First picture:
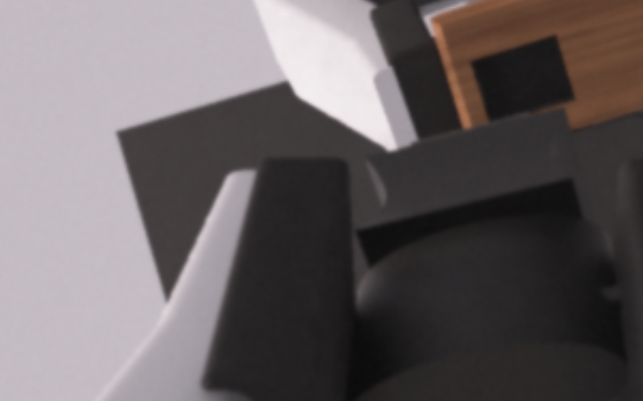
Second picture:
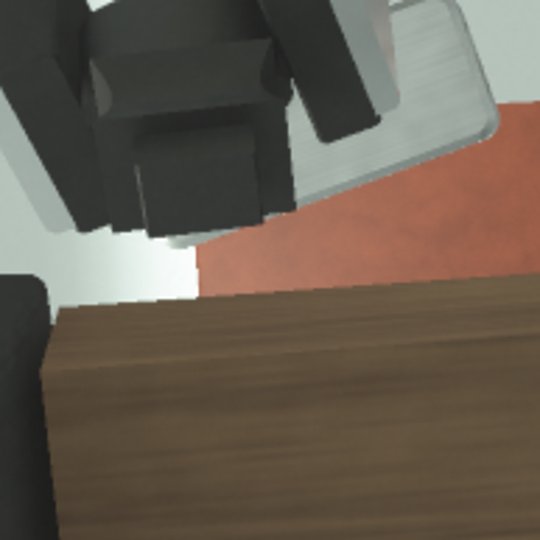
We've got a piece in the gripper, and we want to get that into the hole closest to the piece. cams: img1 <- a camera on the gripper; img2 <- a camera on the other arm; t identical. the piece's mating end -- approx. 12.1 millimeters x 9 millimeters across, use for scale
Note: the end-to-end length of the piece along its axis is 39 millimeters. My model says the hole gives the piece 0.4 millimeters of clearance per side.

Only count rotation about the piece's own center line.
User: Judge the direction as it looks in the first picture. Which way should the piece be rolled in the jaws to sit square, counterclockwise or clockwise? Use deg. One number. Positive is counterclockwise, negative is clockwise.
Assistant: -15.7

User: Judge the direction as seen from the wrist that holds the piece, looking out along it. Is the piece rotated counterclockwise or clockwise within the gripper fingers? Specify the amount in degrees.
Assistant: counterclockwise, 15.7 degrees

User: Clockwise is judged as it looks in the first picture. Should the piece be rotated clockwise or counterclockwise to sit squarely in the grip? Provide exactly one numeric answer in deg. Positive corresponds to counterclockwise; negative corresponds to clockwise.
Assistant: -15.7

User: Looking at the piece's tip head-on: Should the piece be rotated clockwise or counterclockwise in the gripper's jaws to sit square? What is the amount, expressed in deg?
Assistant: counterclockwise, 15.7 degrees
